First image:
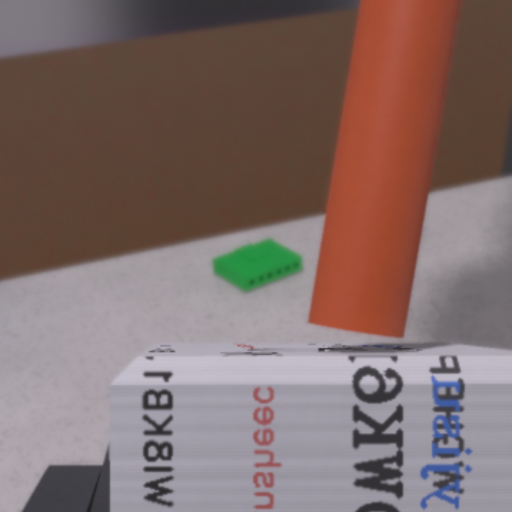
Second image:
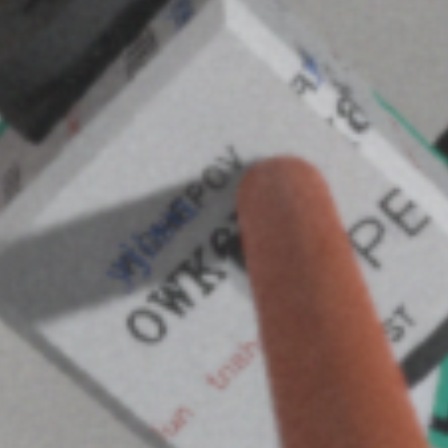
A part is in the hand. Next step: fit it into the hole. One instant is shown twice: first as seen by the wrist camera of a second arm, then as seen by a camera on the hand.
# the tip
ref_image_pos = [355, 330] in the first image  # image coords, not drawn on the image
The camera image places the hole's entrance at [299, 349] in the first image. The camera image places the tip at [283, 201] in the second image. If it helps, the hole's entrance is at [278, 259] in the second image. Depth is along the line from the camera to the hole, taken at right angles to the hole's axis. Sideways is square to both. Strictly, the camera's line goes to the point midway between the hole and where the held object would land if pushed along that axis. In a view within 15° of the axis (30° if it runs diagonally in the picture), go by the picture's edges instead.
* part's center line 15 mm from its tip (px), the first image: [387, 141]
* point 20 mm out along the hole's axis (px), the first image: [300, 110]
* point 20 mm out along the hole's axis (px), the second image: [312, 350]
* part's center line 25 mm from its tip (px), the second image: [301, 265]
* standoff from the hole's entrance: 1.7 mm
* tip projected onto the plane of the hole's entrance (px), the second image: [280, 194]
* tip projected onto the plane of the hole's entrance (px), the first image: [355, 351]
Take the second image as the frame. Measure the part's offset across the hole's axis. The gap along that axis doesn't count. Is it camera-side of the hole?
Yes.
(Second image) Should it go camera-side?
No.
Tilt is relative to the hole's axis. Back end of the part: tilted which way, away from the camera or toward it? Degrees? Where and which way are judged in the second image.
Toward the camera, 9°
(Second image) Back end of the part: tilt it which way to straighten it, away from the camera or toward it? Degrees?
Away from the camera, 9°
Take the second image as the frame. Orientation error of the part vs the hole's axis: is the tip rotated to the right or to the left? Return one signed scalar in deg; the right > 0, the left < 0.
1
